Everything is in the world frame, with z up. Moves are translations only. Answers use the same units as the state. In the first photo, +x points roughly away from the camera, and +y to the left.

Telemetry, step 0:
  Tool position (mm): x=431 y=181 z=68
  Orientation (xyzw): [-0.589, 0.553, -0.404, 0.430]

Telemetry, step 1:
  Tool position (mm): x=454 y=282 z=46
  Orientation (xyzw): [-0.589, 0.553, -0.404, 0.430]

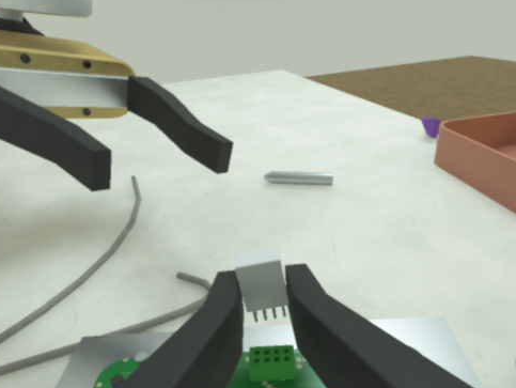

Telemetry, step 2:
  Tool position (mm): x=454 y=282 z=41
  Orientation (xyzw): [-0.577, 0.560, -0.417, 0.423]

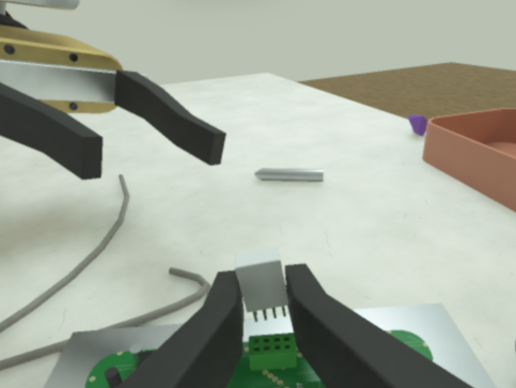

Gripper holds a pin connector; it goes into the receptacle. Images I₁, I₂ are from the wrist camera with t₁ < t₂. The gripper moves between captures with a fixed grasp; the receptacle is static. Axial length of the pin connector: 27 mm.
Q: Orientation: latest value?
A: [-0.577, 0.560, -0.417, 0.423]

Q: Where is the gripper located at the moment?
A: x=454 y=282 z=41

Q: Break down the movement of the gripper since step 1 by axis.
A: x=0 y=0 z=-5
